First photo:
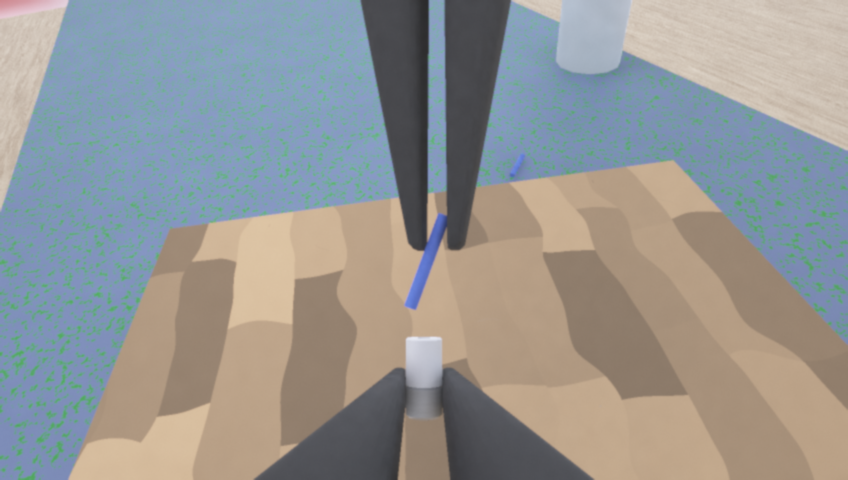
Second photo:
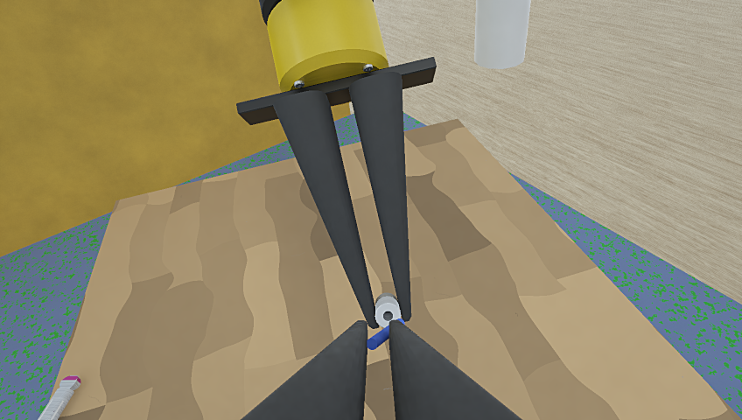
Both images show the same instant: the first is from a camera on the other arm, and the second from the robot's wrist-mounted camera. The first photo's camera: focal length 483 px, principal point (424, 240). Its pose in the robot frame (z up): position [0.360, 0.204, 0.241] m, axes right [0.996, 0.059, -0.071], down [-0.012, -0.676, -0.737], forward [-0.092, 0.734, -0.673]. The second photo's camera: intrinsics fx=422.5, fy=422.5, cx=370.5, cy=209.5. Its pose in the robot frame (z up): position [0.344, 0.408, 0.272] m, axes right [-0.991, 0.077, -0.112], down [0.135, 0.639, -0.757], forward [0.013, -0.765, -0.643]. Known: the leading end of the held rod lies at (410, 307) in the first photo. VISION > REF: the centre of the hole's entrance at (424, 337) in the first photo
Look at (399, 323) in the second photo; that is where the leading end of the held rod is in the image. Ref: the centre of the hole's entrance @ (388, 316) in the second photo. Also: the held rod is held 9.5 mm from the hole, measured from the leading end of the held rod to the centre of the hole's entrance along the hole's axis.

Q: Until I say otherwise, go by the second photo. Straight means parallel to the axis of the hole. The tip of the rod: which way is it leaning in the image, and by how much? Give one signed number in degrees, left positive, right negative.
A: -21.2°

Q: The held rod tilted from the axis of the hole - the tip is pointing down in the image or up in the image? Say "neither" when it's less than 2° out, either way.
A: neither

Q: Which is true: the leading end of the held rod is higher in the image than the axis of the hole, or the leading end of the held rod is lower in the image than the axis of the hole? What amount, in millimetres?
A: Lower, 0.6 mm

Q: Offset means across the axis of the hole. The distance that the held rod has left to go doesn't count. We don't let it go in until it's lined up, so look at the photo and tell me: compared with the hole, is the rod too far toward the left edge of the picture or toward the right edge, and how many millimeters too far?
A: Toward the right edge, 4.7 mm

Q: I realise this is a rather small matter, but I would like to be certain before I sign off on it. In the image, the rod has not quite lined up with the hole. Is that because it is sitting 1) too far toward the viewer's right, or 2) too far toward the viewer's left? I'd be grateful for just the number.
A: 1
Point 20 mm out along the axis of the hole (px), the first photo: (424, 274)
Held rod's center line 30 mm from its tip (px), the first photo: (442, 220)
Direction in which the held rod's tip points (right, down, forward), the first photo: [-0.35, 0.94, -0.02]
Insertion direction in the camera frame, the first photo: [0.00, 0.99, -0.13]
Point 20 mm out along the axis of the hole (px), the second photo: (389, 328)
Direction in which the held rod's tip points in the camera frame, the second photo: [0.37, 0.02, 0.93]
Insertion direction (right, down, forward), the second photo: [0.01, 0.00, 1.00]
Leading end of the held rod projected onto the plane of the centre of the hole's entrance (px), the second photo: (398, 317)
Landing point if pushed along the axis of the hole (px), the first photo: (410, 337)

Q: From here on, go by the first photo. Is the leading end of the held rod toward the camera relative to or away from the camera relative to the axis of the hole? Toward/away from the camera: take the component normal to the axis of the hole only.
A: Away
